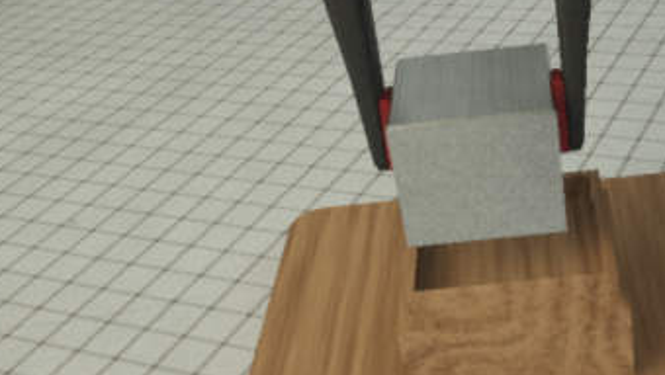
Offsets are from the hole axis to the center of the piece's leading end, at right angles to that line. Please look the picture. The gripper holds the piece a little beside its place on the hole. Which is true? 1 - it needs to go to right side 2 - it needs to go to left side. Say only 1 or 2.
1

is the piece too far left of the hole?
yes
